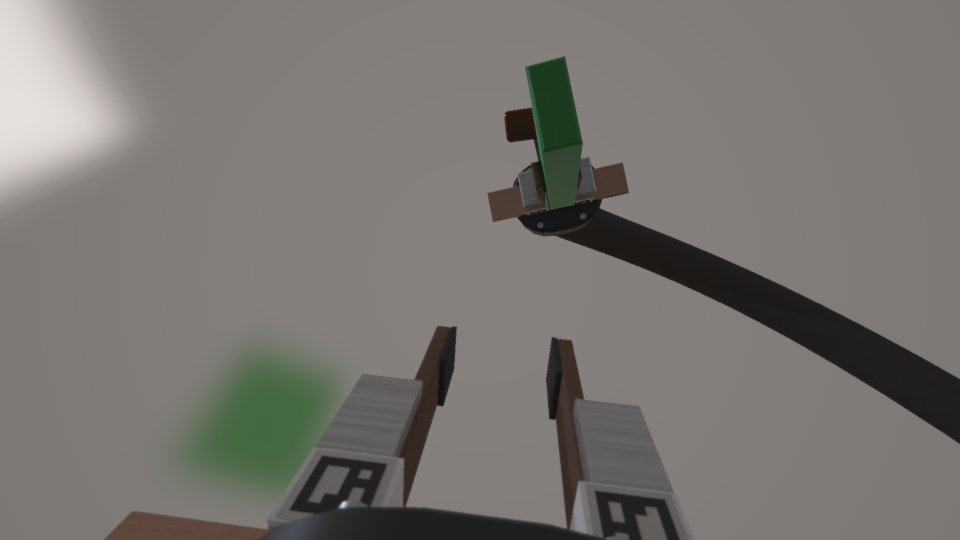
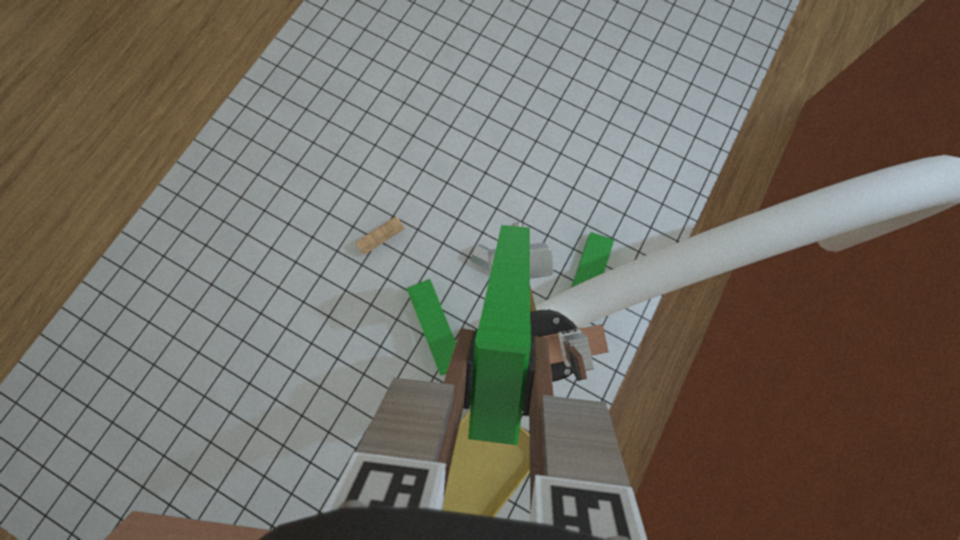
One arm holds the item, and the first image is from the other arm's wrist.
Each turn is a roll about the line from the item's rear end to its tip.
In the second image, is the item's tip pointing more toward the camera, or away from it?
away
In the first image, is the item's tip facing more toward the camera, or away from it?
toward
